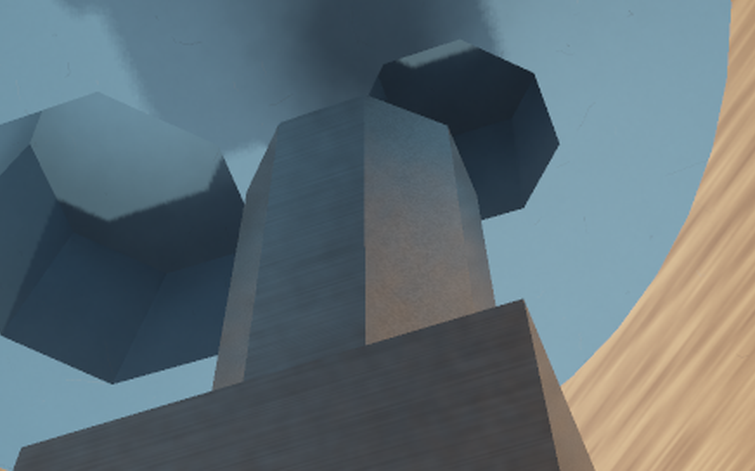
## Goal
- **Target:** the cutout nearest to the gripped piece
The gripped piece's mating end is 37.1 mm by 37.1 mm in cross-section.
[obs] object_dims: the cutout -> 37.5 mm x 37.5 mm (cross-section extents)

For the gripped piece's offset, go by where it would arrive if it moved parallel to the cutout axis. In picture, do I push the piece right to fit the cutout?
Yes
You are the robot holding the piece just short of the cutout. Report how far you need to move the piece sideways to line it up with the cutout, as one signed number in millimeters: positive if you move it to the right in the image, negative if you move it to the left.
+16.1 mm
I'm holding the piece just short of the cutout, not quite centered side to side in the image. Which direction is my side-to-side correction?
Rightward.
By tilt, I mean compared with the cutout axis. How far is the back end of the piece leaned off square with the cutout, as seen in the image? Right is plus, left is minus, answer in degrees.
6°
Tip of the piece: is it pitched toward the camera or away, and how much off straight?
Toward, 8°
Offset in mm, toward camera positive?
-1.4 mm
